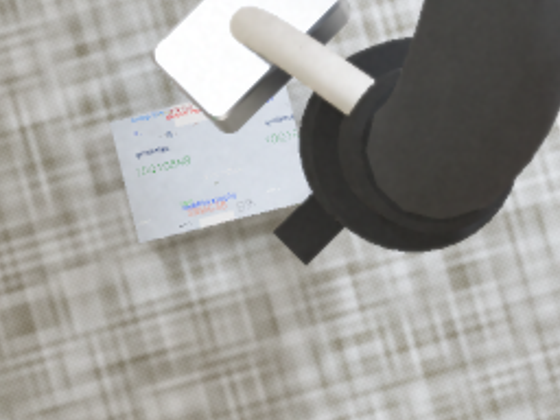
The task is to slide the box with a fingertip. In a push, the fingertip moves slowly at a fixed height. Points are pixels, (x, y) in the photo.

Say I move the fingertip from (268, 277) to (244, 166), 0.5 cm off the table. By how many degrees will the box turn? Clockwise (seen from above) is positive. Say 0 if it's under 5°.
-32
